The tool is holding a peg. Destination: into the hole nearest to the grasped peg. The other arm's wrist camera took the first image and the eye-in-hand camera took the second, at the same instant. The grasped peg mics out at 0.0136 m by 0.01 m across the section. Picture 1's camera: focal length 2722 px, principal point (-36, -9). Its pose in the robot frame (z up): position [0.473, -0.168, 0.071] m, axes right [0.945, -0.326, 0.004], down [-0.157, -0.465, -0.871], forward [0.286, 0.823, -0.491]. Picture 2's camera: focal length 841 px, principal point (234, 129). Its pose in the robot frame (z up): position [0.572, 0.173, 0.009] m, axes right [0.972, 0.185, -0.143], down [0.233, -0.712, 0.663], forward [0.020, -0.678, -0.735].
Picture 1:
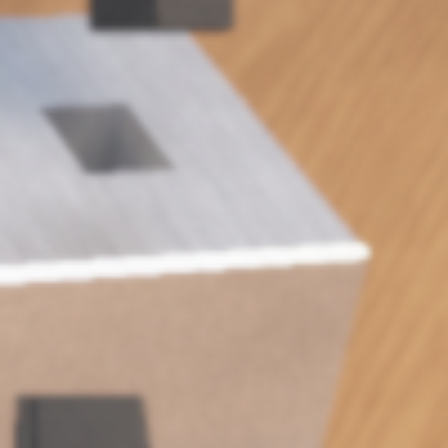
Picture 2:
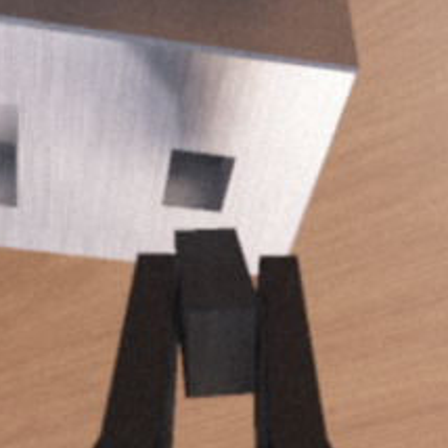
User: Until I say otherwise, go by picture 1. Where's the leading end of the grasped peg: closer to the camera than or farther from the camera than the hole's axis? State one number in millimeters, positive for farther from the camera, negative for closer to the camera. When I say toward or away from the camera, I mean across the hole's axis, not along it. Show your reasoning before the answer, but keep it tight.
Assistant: Picture 1: tip at (160, 33), hole at (106, 138)
Picture 2: tip at (205, 265), hole at (197, 182)
Let g be the gap along the axis, d the offset away from picture 1's camera, and s the offset to the right in picture 1
s ≈ 3.6 mm
In picture 1 it looks 12.2 mm out along the axis: 0.88 g + 0.48 d = 12.2
In picture 2 it looks 13.6 mm out along the axis: 0.73 g - 0.56 d + 0.39 s = 13.6
Solving: g = 15.0 mm, d = -2.2 mm
=> -2.2
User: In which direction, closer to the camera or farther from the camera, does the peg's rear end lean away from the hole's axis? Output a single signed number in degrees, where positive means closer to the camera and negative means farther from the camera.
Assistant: -27
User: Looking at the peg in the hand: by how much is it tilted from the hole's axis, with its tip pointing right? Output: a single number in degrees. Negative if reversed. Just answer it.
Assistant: 12
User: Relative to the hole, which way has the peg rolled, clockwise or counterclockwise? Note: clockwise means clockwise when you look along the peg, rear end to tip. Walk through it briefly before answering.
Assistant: Across its tip, its midline runs from (126, 33) to (194, 32)
Matched to the hole, that would run from (123, 33) to (198, 32)
So it's rolled about 9° counterclockwise
=> counterclockwise
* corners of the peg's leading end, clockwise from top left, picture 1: (94, 33), (159, 32), (228, 32), (162, 33)
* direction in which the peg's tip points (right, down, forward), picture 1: [0.01, 1.00, -0.02]
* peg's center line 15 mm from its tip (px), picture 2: (213, 308)
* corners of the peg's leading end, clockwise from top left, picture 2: (177, 231), (232, 228), (232, 299), (178, 302)
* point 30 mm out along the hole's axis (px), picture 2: (192, 331)
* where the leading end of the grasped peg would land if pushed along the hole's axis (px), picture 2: (207, 196)
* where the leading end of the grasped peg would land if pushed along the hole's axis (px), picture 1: (136, 153)
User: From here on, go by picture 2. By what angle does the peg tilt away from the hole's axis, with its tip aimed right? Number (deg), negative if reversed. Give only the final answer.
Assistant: -5
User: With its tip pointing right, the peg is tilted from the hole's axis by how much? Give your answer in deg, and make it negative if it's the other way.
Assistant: -5
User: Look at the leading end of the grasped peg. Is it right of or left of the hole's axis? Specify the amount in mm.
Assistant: 1.7 mm right
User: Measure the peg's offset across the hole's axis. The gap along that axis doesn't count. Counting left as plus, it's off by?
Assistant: -1.7 mm
